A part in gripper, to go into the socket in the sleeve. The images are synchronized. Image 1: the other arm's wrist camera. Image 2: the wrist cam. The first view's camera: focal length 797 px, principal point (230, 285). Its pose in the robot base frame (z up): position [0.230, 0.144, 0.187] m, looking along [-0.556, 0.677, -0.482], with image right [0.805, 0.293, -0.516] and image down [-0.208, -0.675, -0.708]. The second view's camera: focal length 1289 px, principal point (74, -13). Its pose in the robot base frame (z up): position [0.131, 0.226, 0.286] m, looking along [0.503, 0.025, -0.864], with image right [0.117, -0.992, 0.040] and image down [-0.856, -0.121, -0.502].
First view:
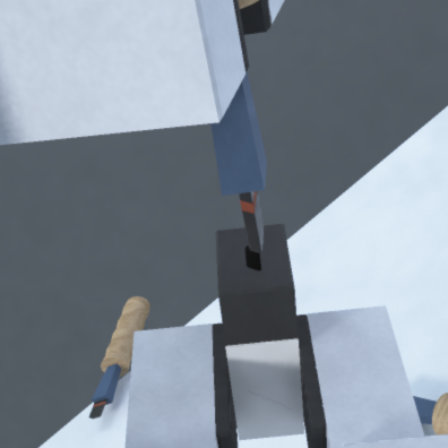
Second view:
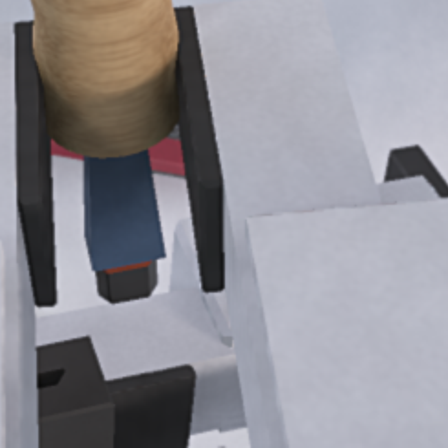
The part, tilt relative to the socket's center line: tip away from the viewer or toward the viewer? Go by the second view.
Away
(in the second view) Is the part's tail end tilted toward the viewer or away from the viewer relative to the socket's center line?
Toward
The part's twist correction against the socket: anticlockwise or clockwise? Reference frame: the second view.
The twist correction is anticlockwise.
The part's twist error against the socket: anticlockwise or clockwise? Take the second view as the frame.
The twist error is clockwise.
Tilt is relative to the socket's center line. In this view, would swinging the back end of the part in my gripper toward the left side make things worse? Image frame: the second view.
Yes
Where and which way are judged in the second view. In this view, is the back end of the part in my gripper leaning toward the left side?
Yes
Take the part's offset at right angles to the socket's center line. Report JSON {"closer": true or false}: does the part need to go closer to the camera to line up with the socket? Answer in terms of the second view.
{"closer": true}
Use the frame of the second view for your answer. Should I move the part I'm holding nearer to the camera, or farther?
I should move it nearer.
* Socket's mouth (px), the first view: (252, 256)
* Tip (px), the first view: (256, 240)
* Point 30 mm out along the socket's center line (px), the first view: (232, 65)
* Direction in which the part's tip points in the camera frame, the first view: [0.18, 0.84, 0.52]
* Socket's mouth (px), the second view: (35, 381)
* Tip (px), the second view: (129, 295)
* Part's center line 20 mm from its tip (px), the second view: (118, 180)
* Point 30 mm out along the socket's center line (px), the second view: (30, 196)
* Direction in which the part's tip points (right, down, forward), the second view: [0.08, 0.76, 0.64]
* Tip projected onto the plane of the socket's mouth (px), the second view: (127, 357)
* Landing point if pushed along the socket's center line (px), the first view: (263, 304)
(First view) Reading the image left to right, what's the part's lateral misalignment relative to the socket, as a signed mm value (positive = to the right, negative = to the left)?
+1 mm
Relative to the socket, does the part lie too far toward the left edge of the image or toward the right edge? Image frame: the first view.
It lies too far toward the right edge.
